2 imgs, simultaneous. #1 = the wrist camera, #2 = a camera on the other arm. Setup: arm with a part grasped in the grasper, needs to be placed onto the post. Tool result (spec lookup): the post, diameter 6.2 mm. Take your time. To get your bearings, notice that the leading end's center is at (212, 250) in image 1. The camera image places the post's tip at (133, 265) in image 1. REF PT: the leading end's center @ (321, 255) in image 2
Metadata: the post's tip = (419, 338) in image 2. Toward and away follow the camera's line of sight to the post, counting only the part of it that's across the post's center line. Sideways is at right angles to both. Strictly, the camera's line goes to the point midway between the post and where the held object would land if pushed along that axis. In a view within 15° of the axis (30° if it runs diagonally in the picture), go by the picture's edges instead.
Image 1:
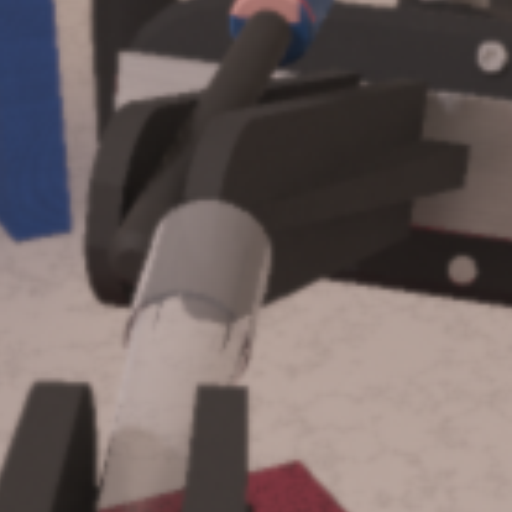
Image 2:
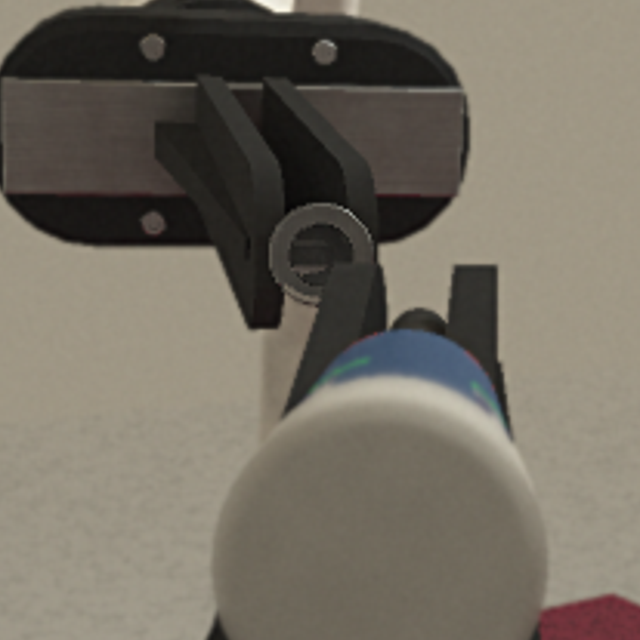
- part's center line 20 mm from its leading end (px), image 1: (179, 373)
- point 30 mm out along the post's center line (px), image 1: (36, 434)
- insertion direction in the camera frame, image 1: [0.21, -0.55, 0.80]
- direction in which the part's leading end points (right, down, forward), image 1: [0.10, -0.59, 0.80]
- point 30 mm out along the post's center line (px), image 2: (422, 318)
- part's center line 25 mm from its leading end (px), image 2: (314, 255)
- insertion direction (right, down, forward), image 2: [0.05, 0.04, -1.00]
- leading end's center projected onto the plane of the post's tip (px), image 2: (314, 257)
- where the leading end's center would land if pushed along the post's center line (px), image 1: (234, 207)
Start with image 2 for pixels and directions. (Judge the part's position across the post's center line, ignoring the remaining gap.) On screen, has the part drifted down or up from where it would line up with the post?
Up
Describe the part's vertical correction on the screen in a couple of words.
Move it down
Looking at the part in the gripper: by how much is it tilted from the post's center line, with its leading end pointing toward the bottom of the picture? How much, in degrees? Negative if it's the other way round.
-1
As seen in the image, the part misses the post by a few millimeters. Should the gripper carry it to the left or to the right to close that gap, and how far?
To the right, 10.3 mm
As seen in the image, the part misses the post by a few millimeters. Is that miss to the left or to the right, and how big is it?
To the left, 10.3 mm
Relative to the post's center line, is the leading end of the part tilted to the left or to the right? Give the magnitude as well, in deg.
6° right
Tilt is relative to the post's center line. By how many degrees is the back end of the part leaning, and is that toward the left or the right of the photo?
6°, toward the left.
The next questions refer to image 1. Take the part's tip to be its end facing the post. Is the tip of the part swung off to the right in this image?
No.
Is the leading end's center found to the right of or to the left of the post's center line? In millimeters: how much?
6.0 mm right
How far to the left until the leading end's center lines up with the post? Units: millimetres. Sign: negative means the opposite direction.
6.0
